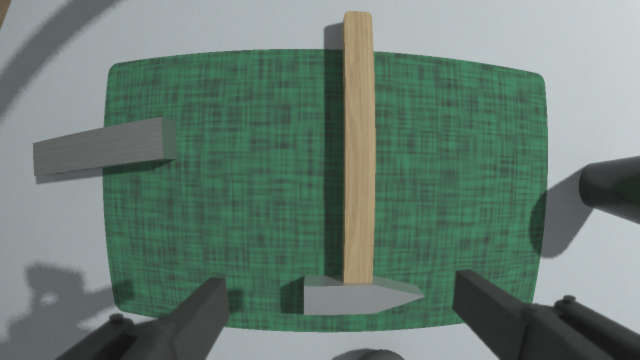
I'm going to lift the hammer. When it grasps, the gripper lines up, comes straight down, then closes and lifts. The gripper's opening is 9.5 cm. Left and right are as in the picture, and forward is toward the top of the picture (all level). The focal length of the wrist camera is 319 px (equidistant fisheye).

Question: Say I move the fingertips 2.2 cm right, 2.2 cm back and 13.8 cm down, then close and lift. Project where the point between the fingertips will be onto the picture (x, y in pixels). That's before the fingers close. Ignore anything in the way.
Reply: (356, 255)

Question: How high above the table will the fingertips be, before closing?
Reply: 1.0 cm

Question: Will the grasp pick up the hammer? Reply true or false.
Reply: true

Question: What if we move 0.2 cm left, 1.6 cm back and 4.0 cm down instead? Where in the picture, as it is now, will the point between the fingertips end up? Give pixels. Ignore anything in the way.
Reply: (333, 296)

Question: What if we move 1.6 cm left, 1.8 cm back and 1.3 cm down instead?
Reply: (304, 323)

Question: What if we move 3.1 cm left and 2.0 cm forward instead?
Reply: (263, 252)

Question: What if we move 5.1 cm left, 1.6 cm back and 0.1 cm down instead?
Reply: (223, 328)

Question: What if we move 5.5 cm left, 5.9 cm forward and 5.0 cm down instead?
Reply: (235, 155)

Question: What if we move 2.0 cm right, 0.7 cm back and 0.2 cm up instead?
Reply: (392, 313)

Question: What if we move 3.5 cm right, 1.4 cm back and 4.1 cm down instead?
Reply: (400, 290)
